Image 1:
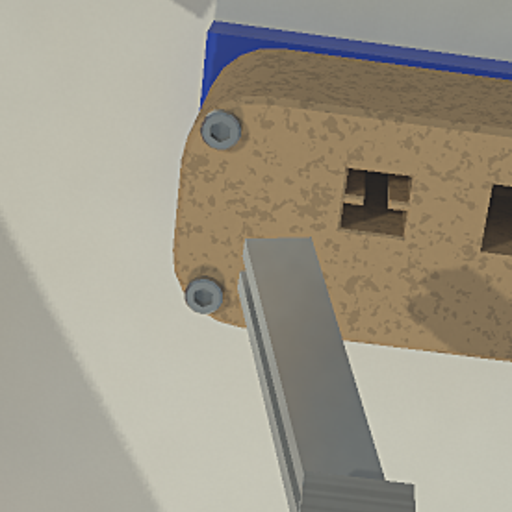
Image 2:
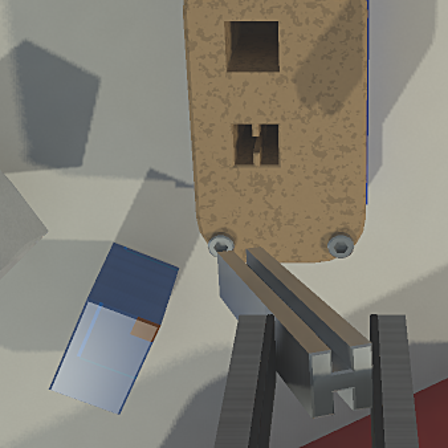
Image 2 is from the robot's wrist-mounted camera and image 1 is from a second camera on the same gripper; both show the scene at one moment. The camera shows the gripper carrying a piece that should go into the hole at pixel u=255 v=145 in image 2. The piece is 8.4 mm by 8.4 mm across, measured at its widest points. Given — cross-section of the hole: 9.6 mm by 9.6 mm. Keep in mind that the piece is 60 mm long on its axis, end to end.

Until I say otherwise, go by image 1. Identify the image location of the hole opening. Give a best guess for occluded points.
(376, 203)

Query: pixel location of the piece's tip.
(273, 261)

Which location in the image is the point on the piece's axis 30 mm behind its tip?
(323, 447)

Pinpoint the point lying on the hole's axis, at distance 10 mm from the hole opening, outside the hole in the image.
(376, 227)

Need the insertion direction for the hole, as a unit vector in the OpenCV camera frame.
[0.00, -0.35, 0.94]

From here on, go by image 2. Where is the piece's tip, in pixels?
(240, 271)

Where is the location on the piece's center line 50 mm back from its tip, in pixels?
(319, 355)

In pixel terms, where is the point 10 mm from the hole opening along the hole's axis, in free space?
(251, 165)

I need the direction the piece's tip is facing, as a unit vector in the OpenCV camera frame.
[-0.33, -0.05, 0.94]

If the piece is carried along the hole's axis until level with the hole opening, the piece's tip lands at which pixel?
(254, 200)

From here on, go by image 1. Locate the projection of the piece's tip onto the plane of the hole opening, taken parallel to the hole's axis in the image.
(288, 186)

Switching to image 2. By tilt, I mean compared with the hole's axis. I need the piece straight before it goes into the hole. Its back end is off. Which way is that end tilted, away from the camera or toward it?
Toward the camera.

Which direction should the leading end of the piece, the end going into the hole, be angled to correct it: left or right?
right

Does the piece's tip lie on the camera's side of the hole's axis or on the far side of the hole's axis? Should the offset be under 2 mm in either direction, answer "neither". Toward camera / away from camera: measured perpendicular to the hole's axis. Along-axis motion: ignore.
far side
